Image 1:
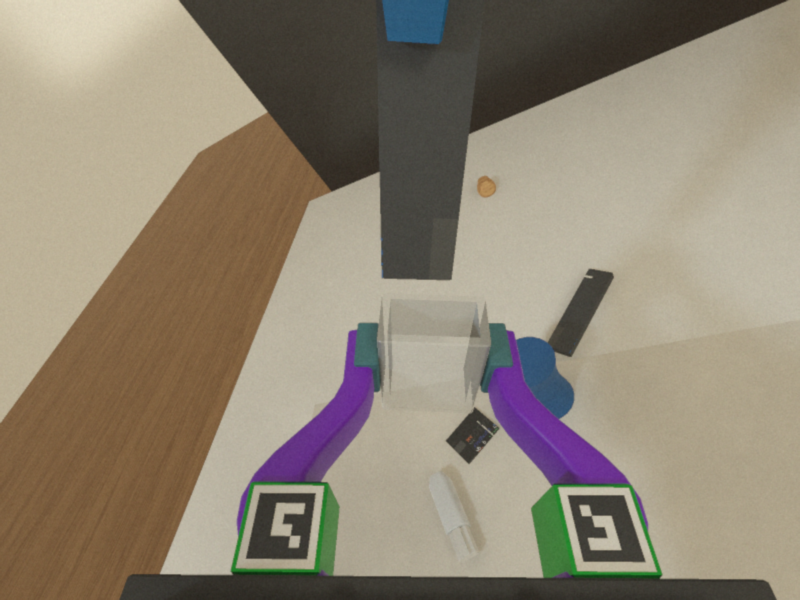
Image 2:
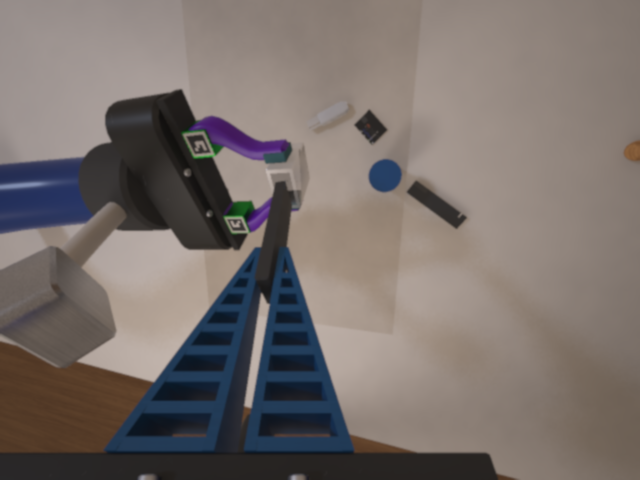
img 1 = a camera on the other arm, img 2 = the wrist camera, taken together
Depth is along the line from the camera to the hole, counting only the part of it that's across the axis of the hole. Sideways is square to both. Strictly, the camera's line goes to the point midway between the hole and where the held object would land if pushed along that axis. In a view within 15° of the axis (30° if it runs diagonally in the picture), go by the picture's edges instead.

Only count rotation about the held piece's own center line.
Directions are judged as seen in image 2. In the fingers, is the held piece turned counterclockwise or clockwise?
counterclockwise

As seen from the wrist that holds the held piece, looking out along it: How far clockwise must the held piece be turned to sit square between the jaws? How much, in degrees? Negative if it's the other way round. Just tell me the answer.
9

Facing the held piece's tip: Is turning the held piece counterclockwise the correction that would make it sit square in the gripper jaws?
yes

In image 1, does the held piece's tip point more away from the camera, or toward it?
away
